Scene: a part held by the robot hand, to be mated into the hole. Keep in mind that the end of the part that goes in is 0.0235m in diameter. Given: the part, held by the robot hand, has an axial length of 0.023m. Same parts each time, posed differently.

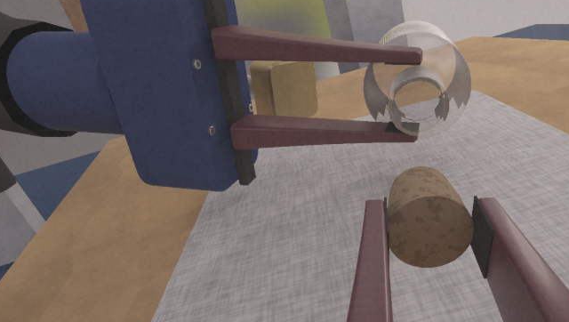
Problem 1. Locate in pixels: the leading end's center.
(419,193)

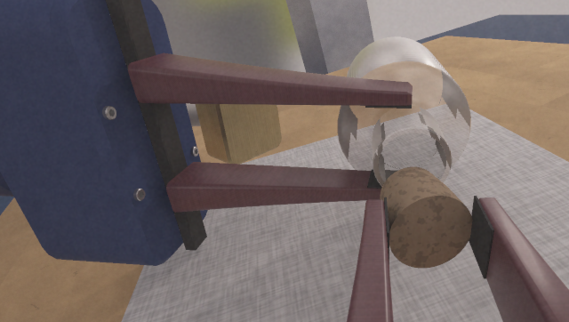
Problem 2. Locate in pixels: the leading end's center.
(409,194)
